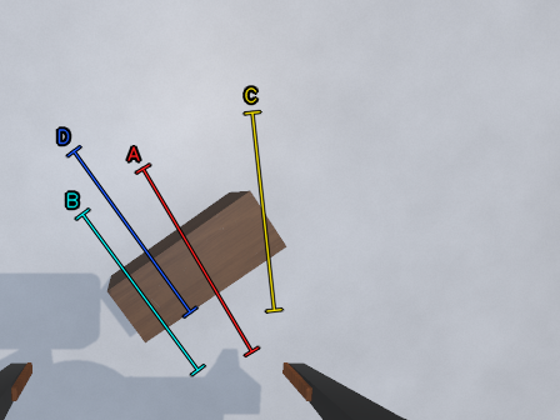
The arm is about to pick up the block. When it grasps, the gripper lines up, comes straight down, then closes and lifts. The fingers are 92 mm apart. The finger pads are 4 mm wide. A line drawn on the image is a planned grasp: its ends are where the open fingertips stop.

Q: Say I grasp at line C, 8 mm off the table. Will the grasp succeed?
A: No
